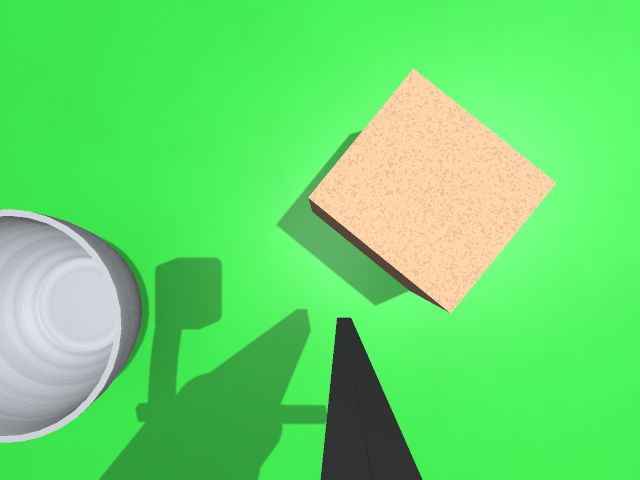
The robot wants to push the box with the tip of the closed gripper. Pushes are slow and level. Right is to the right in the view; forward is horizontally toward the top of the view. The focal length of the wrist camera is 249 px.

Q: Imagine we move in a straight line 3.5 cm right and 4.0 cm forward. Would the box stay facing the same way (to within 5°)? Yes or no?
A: No

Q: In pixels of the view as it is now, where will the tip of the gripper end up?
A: (421, 240)
